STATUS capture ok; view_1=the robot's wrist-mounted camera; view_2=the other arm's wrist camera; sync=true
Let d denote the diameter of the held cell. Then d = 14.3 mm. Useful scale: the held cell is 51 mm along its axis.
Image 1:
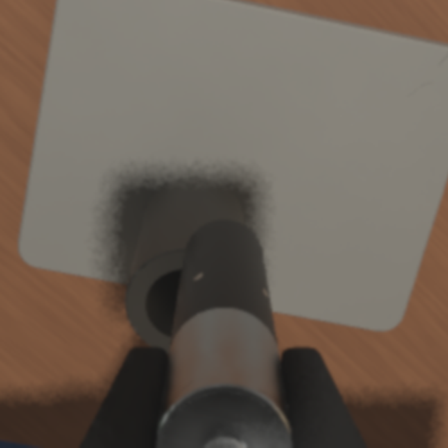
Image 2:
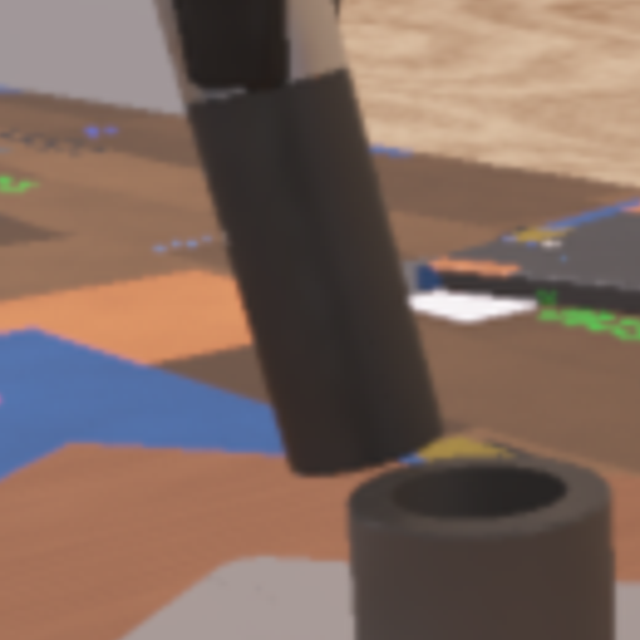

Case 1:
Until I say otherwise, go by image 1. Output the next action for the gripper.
Swing the held cell's back end 12 degrees away from the viewer, pivoting on its tip. Shift the held cell 6.3 mm to the left and 11.2 mm away from the viewer. Then guide it straight in.
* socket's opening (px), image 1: [186, 305]
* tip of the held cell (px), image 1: [223, 258]
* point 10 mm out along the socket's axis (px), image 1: [182, 344]
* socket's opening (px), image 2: [480, 491]
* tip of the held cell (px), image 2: [368, 452]
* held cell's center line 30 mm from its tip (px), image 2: [277, 123]
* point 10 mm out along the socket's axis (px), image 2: [475, 379]
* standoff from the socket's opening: 1.5 mm
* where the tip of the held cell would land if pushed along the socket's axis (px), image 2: [369, 467]
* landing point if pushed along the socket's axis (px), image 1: [223, 253]
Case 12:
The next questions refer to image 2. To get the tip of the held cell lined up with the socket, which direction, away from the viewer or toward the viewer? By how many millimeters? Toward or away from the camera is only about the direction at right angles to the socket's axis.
toward, 8.7 mm
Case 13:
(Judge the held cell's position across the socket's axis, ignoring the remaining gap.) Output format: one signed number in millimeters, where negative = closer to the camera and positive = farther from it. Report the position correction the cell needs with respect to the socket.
-8.7
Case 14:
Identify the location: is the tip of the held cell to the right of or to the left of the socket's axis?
left
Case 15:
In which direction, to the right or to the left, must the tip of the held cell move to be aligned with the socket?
right
